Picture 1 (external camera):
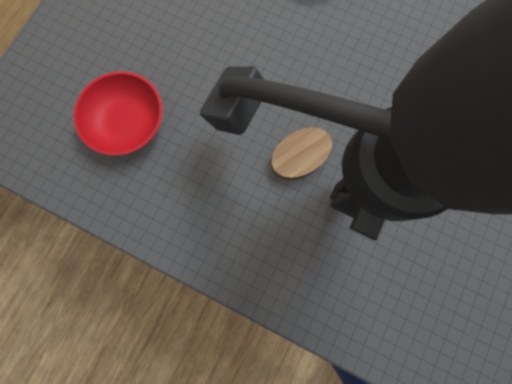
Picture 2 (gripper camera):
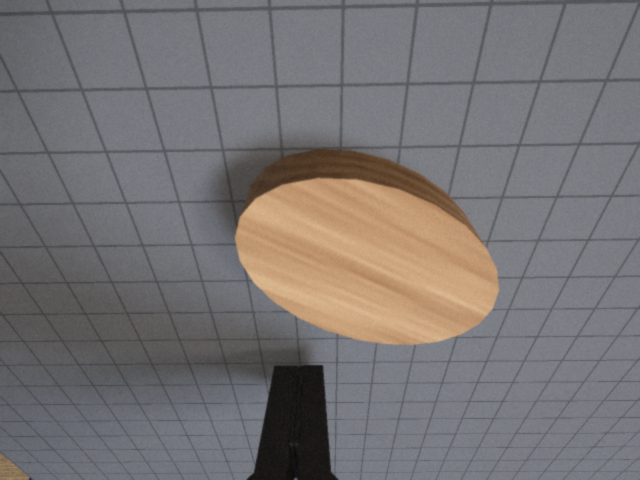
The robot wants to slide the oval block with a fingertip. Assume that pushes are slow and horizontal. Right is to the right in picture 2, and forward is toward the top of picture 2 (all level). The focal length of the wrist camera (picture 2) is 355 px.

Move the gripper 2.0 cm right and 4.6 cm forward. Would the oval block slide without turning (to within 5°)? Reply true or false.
false

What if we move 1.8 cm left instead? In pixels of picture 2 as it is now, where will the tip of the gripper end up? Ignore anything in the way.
[250, 384]

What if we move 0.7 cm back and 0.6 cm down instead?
[301, 380]
